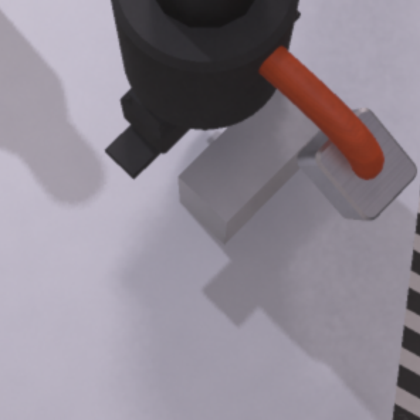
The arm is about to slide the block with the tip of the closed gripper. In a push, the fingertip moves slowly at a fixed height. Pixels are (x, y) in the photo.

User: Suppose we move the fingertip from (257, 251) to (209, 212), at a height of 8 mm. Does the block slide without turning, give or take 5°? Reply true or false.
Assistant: false
